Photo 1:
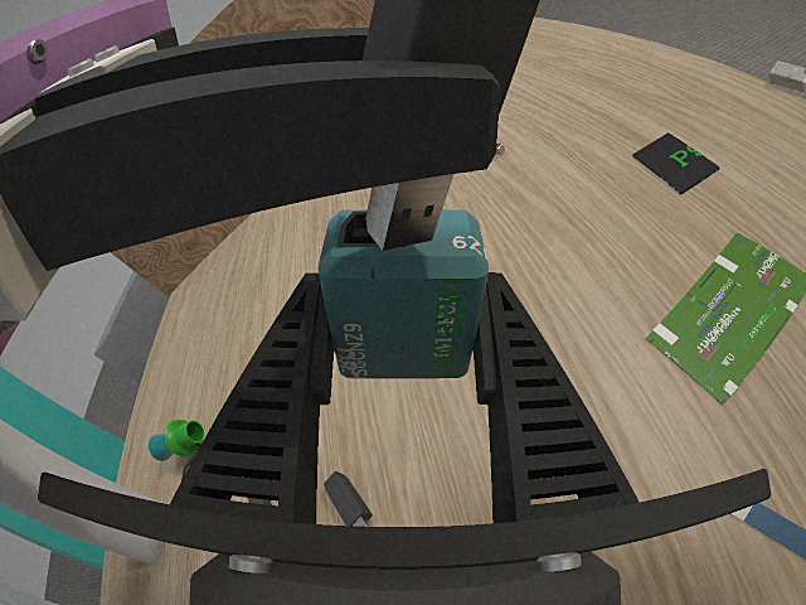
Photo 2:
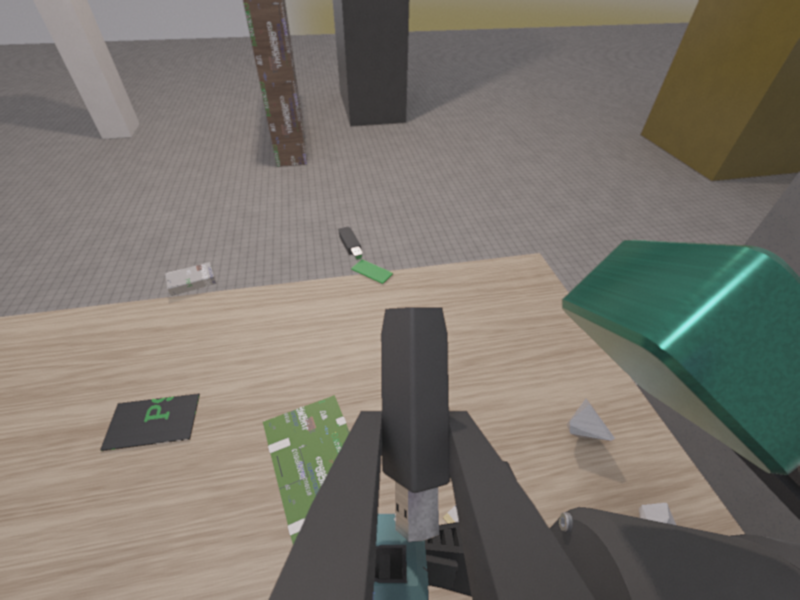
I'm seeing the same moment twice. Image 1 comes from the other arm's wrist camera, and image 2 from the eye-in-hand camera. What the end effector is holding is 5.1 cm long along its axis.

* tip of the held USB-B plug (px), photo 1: [394, 230]
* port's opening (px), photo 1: [372, 228]
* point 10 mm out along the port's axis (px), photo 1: [369, 173]
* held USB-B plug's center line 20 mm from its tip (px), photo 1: [429, 96]
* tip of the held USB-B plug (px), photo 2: [415, 532]
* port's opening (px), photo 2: [384, 562]
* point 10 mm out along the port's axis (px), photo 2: [384, 522]
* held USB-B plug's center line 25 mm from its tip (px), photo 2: [414, 420]
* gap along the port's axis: 5 mm
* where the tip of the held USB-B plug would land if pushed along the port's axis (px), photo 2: [415, 549]
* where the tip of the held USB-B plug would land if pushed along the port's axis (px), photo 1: [395, 255]
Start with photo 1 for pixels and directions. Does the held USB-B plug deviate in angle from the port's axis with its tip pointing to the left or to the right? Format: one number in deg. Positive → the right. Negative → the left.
-12.3
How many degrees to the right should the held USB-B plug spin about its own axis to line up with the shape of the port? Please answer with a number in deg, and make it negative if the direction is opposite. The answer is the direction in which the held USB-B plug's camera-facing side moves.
-30.7
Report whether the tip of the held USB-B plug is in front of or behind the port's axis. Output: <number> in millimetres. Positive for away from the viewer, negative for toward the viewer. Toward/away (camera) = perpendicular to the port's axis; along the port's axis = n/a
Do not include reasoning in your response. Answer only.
-7
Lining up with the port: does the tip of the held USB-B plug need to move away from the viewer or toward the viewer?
away
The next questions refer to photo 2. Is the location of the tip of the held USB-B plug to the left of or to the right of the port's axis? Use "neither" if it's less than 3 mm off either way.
right
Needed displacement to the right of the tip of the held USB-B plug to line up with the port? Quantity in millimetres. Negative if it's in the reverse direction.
-7
